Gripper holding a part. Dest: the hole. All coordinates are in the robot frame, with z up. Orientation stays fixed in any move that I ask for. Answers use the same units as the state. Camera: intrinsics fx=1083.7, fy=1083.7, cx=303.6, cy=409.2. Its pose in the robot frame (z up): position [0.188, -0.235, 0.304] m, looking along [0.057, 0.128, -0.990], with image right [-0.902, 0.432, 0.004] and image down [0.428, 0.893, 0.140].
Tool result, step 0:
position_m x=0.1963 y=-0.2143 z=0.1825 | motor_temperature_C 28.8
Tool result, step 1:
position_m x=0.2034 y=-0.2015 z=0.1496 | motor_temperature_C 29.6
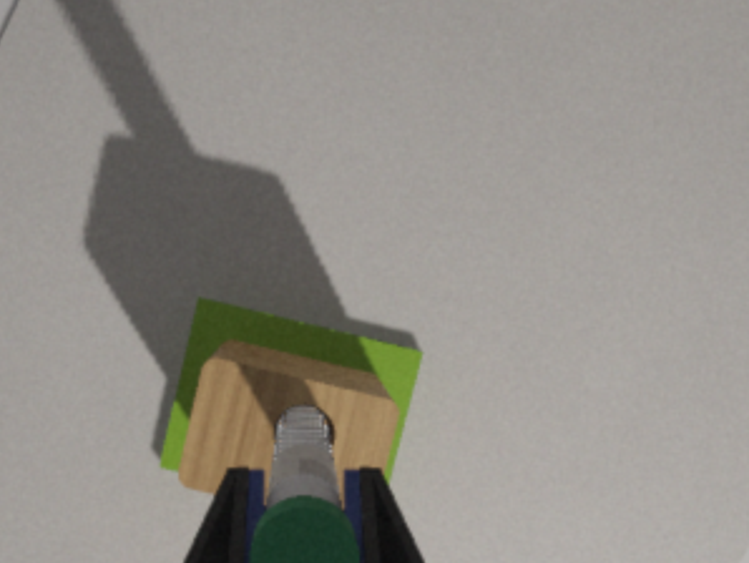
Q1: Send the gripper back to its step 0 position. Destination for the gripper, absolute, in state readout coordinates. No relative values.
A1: x=0.1963 y=-0.2143 z=0.1825

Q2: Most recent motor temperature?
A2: 29.6 C

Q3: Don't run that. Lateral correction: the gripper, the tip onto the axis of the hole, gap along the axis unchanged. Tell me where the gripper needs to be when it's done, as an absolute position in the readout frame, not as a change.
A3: x=0.2036 y=-0.2004 z=0.1496
